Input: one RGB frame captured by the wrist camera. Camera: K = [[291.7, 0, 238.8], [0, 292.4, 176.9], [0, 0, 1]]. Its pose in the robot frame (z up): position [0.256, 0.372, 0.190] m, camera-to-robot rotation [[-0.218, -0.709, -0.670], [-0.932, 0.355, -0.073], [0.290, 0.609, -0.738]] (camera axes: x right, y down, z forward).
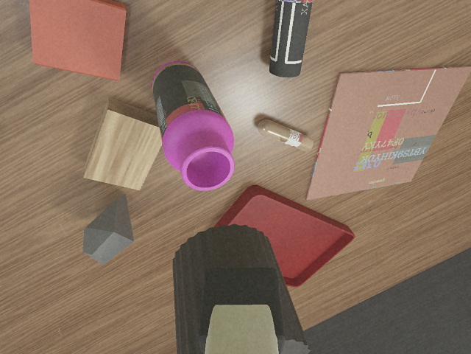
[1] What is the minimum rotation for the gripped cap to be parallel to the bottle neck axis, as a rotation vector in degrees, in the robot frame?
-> [4, -1, 0]

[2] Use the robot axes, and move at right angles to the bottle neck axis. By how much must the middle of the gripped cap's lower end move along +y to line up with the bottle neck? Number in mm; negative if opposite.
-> -4.9

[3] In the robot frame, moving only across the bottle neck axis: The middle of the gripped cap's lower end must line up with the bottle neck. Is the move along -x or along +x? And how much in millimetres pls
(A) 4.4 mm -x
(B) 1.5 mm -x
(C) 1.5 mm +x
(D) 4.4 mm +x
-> B

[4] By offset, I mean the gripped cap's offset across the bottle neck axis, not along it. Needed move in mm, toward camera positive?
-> -1.2 mm

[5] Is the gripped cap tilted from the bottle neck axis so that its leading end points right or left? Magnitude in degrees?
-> 4° right

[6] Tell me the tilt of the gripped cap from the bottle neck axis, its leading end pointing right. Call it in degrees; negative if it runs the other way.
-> 4

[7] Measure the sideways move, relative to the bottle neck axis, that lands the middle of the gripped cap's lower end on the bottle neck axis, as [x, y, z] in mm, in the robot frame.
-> [-1.5, -4.9, 0.0]

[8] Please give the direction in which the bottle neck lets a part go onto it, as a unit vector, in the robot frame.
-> [0.00, 0.00, -1.00]

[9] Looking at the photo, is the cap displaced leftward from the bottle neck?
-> Yes

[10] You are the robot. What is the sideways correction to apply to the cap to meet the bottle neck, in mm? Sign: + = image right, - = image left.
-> +5.0 mm

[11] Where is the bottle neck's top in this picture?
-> (208, 170)

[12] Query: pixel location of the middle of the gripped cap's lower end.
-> (223, 258)

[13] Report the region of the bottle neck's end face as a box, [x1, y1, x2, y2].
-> [182, 148, 233, 190]

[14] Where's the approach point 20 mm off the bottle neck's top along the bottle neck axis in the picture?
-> (220, 201)

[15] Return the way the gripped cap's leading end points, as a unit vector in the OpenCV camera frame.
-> [-0.21, -0.62, 0.75]

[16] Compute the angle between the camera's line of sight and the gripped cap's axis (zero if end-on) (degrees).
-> 55

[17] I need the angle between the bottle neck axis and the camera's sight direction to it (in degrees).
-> 39

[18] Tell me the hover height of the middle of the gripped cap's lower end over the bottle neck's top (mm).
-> 44.7

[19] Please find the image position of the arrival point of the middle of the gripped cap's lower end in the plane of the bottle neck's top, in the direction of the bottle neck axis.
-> (196, 172)

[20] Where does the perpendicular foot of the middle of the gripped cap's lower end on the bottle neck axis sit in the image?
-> (239, 254)

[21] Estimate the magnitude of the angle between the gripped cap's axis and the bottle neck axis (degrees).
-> 4
